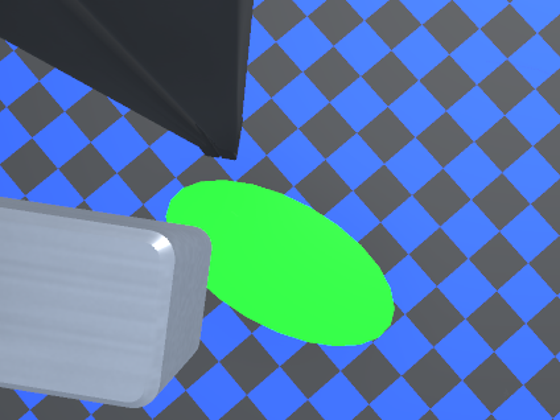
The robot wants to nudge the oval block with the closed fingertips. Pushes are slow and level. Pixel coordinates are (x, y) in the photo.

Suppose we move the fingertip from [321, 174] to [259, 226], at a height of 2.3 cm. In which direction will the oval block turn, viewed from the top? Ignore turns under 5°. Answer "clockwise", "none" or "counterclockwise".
counterclockwise
